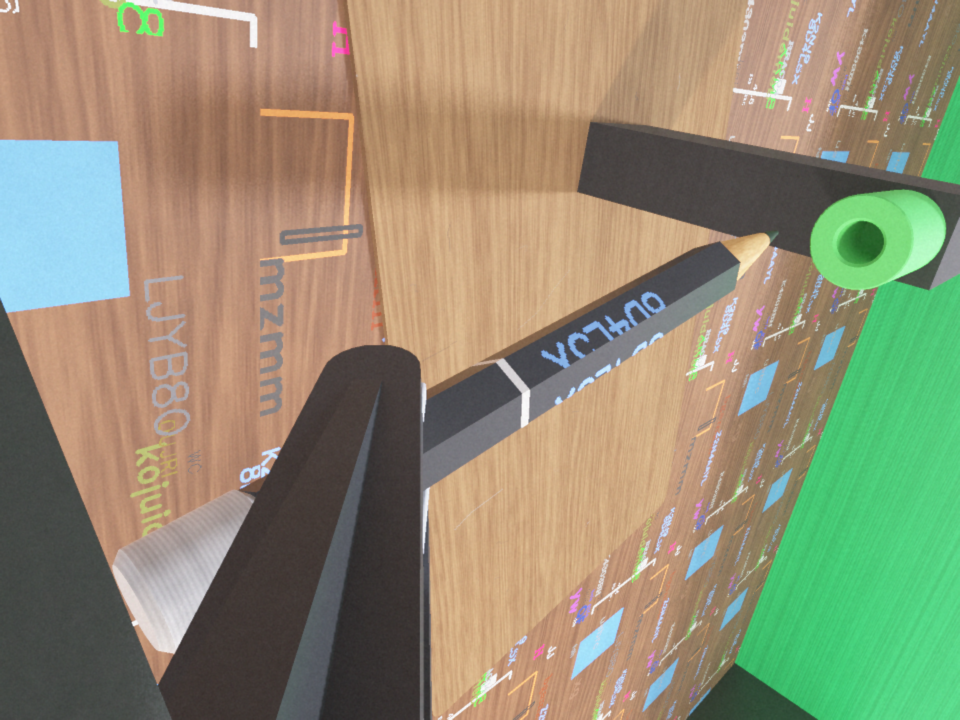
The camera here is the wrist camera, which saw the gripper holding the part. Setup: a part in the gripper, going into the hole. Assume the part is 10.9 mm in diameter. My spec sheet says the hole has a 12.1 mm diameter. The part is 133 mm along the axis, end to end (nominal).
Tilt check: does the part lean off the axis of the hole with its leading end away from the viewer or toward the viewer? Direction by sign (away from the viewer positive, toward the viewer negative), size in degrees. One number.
-5

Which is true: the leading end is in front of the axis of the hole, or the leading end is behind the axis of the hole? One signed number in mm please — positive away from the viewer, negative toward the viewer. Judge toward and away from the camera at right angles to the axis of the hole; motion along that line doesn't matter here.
-3.9

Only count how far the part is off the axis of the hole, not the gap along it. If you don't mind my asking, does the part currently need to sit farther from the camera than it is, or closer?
farther

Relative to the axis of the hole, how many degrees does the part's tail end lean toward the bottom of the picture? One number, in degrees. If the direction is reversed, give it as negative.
+10

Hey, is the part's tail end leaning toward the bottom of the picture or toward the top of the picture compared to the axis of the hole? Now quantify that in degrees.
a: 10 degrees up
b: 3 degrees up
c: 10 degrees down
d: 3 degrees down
c
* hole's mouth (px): (858, 242)
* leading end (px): (775, 232)
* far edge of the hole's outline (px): (836, 247)
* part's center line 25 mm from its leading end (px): (716, 267)
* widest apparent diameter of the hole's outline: 48 px
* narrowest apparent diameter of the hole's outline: 43 px
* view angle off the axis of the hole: 16 degrees
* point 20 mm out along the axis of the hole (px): (834, 249)
